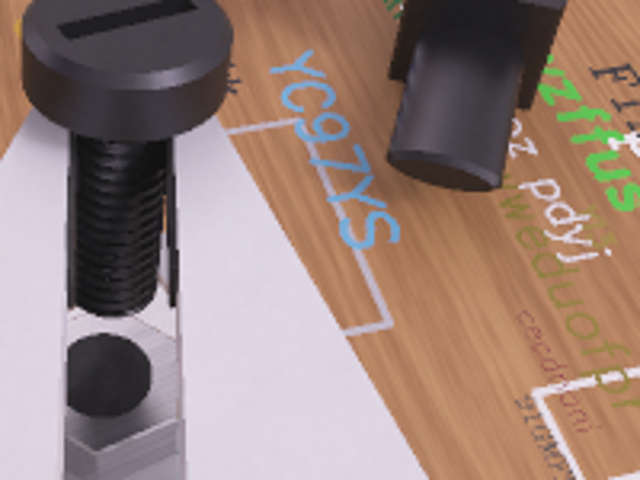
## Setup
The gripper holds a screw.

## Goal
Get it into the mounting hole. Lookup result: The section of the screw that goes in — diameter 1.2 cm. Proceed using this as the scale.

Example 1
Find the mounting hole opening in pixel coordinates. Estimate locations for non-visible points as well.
(103, 374)
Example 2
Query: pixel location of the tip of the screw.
(111, 286)
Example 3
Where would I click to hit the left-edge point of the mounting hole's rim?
(54, 375)
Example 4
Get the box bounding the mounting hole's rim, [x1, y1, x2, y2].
[54, 333, 152, 418]
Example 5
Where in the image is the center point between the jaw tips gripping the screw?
(121, 107)
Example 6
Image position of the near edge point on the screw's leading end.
(112, 320)
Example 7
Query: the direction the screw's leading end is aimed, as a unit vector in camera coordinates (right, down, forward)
[-0.05, 0.78, 0.63]
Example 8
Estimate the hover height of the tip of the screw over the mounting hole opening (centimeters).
1.56
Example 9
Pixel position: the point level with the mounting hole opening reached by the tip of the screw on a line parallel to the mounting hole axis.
(111, 354)
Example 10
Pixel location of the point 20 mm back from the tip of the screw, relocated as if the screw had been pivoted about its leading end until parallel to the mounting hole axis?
(110, 184)
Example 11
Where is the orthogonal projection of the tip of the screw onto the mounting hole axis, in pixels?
(102, 307)
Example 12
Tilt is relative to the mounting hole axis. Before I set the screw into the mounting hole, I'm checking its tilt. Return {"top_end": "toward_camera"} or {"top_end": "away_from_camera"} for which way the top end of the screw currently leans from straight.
{"top_end": "away_from_camera"}
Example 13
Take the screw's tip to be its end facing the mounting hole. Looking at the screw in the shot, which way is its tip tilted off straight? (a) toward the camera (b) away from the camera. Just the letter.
a
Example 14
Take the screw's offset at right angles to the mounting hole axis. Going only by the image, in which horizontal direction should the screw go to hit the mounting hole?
Leftward
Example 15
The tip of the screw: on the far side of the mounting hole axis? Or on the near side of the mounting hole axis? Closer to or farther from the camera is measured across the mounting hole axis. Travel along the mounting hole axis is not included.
far side
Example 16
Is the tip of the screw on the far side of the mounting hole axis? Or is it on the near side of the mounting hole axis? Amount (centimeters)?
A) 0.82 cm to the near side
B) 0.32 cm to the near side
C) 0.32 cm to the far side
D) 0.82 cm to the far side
C
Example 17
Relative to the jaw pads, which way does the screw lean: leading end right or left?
left
